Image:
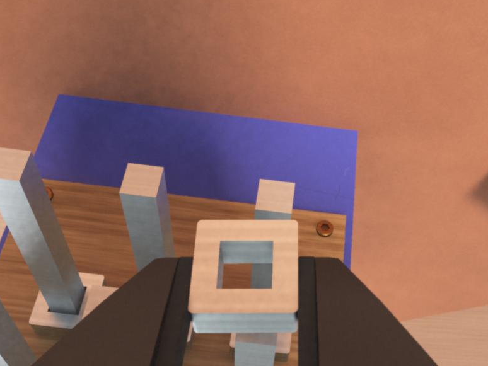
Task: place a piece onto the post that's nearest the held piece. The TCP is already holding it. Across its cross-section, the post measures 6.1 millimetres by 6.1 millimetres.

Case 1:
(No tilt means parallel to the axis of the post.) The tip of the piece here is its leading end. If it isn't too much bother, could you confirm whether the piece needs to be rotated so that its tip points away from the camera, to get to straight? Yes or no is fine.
Yes

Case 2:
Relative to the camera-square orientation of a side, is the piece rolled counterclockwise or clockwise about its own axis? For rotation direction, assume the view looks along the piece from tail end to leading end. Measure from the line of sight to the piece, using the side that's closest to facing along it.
Clockwise

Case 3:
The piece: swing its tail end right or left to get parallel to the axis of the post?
Right

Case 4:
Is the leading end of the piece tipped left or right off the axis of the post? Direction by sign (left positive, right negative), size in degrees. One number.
-4.4

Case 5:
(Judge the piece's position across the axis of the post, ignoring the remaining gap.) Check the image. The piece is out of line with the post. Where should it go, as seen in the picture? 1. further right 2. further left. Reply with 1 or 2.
1

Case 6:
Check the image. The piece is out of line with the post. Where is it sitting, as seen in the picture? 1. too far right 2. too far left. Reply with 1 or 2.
2

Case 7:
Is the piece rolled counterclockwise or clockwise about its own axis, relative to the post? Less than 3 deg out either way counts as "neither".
Counterclockwise

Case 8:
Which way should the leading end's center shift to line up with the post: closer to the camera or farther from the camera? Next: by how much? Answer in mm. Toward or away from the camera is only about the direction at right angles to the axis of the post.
0.6 mm closer

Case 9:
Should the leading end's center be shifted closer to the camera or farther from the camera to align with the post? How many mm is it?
0.6 mm closer
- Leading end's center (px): (248, 286)
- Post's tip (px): (258, 323)
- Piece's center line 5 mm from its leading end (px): (245, 268)
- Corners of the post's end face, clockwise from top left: (240, 302), (280, 306), (276, 345), (234, 341)
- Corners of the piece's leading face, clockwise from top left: (202, 243), (297, 243), (297, 333), (193, 334)
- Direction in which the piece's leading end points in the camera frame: [-0.02, 0.64, 0.77]

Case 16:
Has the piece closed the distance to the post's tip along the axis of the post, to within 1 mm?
No
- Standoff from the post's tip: 11.5 mm
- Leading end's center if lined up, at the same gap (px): (260, 291)
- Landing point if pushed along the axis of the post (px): (246, 319)
